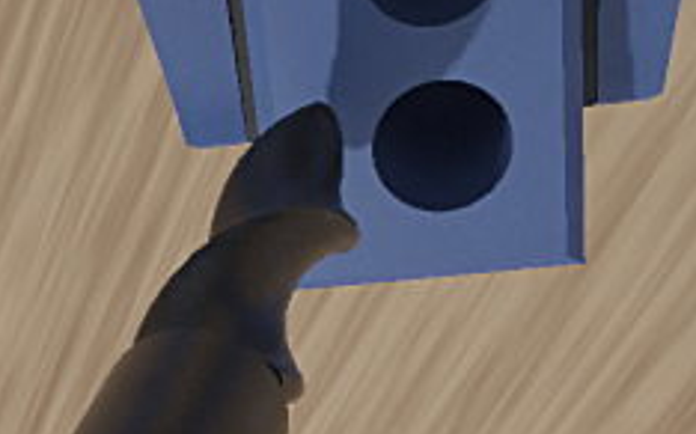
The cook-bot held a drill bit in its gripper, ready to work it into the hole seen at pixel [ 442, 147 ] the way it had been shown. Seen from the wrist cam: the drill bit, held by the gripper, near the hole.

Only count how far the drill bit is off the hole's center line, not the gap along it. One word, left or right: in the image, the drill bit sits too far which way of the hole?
left
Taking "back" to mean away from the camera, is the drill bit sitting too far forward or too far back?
too far forward
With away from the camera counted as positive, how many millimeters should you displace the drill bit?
2 mm
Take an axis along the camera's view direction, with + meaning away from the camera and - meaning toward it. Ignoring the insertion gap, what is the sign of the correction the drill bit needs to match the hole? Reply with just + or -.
+
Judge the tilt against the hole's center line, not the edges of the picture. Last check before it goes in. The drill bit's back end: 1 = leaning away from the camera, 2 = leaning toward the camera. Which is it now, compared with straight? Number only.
2
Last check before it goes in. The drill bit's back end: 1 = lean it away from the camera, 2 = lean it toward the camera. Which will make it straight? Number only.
1
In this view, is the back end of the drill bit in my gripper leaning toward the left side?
Yes
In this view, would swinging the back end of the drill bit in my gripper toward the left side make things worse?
Yes
